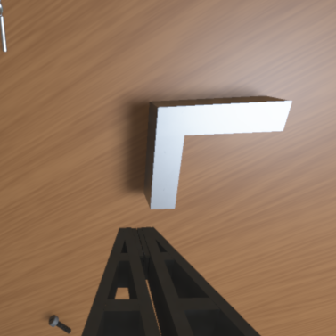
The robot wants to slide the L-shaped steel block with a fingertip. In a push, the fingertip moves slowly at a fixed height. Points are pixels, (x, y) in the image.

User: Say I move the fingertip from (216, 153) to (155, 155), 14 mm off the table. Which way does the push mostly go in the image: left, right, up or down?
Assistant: left

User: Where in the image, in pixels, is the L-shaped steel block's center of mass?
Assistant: (190, 138)

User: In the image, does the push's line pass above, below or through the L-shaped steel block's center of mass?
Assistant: Below it

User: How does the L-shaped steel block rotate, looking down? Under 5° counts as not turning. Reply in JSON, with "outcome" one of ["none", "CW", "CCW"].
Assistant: {"outcome": "CW"}
